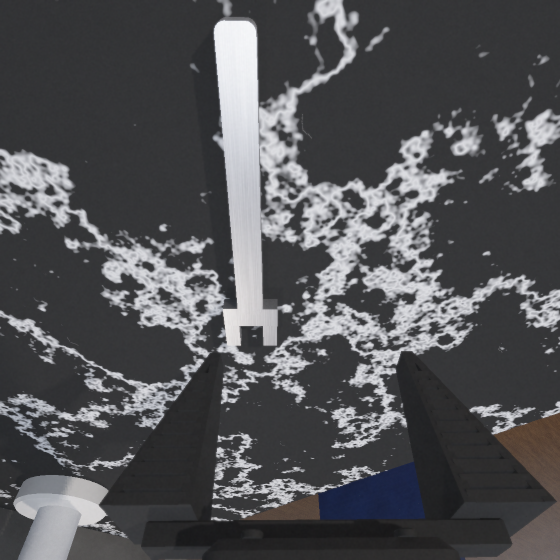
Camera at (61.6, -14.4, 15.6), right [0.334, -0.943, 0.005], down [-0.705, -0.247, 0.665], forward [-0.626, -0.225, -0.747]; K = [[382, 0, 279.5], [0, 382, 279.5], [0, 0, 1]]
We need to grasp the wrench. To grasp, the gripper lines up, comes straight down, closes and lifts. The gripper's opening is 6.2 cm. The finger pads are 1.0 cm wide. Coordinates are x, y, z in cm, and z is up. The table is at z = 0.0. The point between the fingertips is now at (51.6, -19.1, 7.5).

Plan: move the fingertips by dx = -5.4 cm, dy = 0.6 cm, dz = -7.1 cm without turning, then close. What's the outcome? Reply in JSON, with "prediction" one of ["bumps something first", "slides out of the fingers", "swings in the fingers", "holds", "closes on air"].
{"prediction": "holds"}

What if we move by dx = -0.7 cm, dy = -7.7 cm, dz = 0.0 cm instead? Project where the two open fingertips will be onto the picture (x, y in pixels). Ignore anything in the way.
(401, 409) and (552, 407)

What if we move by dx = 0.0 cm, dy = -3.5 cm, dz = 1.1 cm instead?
(315, 406) and (491, 404)

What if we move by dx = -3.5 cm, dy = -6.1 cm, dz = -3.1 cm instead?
(330, 375) and (453, 374)

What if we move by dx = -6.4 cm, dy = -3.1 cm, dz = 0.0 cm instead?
(254, 451) and (385, 450)
